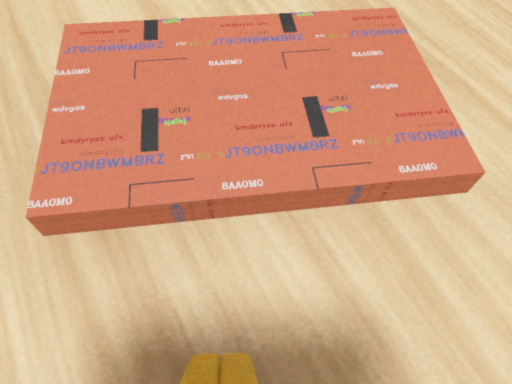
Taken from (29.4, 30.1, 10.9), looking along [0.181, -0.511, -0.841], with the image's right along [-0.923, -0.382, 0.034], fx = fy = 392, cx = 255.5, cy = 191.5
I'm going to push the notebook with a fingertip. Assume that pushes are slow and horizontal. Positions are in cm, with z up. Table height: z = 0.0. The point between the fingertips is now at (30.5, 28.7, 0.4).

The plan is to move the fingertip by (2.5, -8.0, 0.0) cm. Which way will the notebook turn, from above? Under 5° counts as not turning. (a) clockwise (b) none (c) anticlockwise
b

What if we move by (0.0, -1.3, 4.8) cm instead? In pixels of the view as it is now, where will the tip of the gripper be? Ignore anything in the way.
(243, 228)
